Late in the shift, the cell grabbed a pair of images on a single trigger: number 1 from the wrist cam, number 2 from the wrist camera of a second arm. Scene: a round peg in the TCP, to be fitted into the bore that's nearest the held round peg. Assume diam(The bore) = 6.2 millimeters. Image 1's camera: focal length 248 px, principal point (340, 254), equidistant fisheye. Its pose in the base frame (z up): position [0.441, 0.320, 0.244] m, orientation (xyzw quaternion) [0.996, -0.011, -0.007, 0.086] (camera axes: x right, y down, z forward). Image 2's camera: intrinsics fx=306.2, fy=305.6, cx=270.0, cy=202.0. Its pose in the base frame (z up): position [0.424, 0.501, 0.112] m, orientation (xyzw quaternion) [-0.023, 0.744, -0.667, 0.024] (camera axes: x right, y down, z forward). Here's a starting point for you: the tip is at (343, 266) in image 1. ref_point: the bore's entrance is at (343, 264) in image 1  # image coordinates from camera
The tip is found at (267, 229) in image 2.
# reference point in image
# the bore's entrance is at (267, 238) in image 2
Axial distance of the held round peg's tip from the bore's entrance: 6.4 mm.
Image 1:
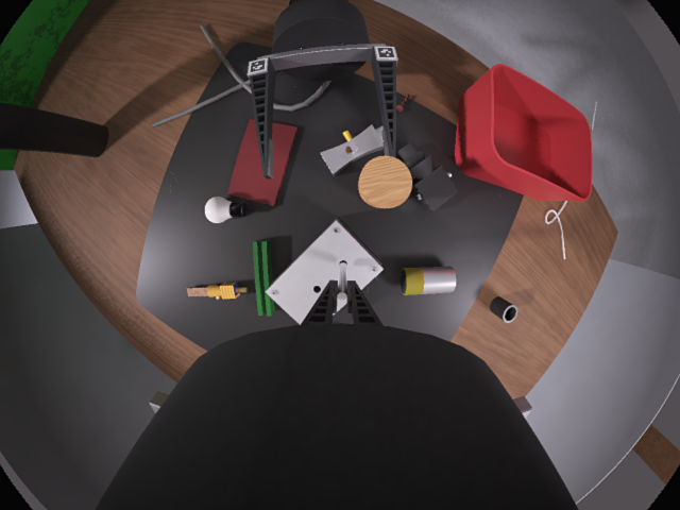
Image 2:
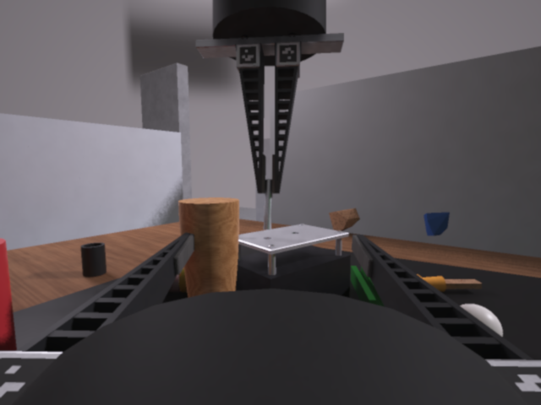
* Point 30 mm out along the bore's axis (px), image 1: (343, 274)
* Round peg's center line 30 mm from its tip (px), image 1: (342, 289)
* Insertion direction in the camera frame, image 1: [0.01, -0.17, 0.99]
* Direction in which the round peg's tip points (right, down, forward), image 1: [0.03, -0.44, 0.90]
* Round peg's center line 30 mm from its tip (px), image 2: (268, 189)
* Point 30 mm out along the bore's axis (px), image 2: (267, 197)
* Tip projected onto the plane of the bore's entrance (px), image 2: (267, 238)
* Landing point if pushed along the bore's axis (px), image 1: (343, 264)
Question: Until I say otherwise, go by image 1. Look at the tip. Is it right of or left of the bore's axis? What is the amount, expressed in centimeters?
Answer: 0.0 cm
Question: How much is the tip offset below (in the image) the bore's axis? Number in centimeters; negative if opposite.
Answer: 0.0
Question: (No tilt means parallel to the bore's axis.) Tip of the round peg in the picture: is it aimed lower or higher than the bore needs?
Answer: higher
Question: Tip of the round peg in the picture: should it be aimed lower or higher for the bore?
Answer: lower
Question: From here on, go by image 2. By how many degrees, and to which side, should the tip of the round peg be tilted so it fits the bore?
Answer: 3° to the right
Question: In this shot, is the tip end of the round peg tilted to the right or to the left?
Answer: It's tilted to the left.
